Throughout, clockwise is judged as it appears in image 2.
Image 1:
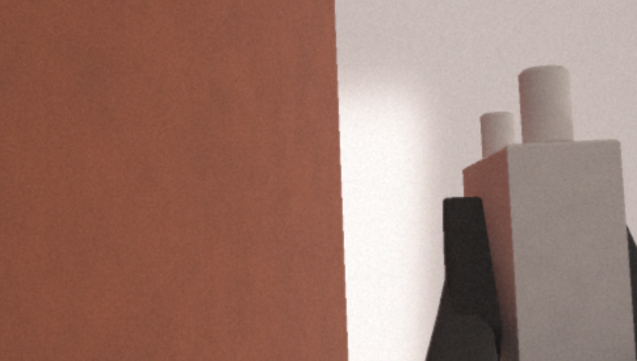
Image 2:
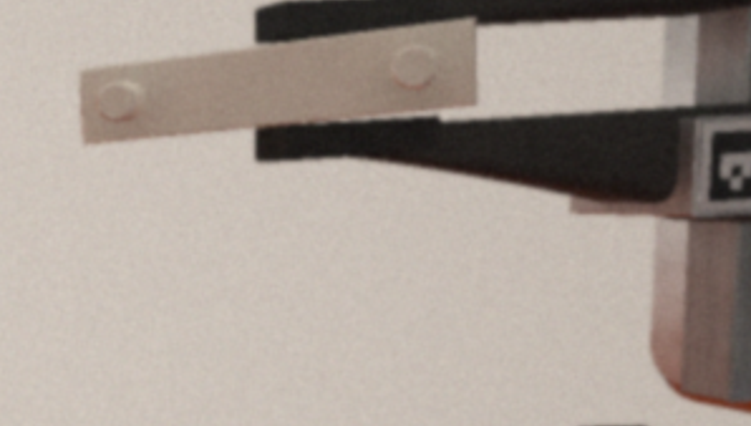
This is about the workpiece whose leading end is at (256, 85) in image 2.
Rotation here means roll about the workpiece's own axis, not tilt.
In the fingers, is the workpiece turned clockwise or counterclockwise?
Counterclockwise
